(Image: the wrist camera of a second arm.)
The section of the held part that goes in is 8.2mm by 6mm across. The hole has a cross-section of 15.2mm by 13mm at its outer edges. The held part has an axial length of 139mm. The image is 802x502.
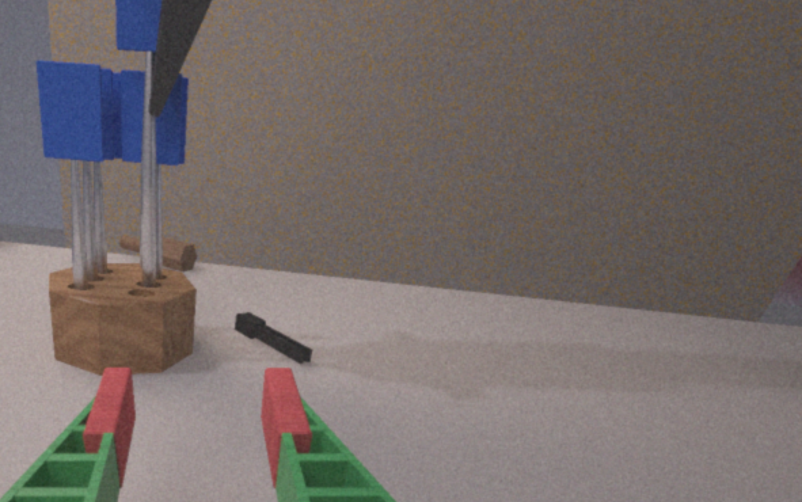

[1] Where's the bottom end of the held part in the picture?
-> (147, 273)

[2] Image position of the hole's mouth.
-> (141, 292)

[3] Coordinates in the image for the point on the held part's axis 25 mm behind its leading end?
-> (147, 225)

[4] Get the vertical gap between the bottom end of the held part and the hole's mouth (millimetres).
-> 11 mm

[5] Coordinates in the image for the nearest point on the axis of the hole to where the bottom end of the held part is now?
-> (141, 273)

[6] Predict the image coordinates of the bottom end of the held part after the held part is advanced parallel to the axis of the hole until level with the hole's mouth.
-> (147, 293)

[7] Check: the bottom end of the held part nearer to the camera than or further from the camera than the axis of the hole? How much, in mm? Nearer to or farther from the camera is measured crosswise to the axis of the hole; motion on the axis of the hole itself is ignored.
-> Hard to tell from this view: somewhere between 8 mm nearer and 3 mm further. I'd look again from closer, or from another side.

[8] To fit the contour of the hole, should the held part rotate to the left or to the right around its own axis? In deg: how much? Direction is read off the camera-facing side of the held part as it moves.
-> Hard to tell from this view: probably between 17° left and 25° right. A closer look or another angle would help.

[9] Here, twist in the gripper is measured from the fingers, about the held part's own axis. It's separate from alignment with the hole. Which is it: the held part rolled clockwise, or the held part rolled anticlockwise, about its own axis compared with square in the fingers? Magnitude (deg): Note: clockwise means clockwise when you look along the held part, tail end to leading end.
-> Can't tell exactly from this view: probably between 52° clockwise and 10° clockwise. I'd look again from closer, or from another side.

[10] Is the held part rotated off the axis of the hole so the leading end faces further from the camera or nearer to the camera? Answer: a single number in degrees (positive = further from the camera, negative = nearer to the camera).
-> 0

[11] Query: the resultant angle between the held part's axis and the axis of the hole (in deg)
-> 0°
